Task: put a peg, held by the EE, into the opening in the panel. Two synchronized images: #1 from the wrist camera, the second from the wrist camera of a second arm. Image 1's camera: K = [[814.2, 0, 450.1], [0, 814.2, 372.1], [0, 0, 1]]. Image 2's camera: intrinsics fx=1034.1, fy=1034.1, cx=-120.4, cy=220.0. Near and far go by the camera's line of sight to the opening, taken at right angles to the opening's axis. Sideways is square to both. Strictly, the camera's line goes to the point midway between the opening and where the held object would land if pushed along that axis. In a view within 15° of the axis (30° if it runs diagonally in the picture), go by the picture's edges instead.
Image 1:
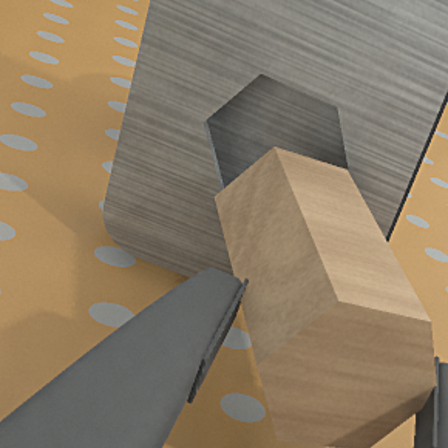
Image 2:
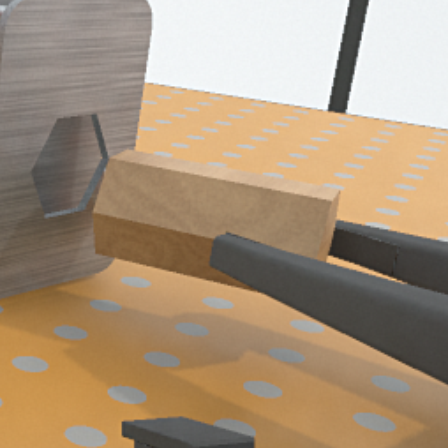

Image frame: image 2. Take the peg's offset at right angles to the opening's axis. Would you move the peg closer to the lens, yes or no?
Yes
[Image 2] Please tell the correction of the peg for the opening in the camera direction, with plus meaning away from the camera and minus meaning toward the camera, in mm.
-8.6 mm
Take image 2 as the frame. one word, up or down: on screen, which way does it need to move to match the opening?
up
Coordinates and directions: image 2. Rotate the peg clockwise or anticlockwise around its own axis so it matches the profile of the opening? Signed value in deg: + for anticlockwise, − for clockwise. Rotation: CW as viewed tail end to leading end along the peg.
+2
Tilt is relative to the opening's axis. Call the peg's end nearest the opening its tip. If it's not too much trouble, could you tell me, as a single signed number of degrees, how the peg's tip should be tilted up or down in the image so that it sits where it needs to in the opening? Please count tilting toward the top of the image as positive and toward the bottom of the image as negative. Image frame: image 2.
+6°
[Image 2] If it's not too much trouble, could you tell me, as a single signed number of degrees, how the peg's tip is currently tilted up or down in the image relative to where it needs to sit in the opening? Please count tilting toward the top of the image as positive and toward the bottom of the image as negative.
-6°
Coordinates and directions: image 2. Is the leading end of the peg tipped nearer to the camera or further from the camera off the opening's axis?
nearer
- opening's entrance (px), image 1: (278, 153)
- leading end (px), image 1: (289, 217)
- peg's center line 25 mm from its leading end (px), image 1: (314, 283)
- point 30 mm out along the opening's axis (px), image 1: (245, 202)
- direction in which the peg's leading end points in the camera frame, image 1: [-0.32, -0.60, 0.73]
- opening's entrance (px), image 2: (71, 165)
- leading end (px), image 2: (111, 200)
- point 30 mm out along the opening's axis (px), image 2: (165, 195)
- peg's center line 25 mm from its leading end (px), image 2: (207, 221)
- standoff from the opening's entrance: 9.5 mm
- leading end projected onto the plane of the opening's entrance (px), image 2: (83, 191)
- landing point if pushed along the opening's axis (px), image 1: (296, 201)
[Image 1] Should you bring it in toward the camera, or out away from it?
In toward the camera
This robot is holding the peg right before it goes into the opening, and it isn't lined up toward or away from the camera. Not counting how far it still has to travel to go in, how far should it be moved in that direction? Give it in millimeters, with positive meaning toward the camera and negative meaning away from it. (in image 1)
+6.7 mm
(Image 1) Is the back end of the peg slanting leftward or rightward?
It slants rightward.
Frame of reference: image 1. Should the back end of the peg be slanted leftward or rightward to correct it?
It should be slanted leftward.
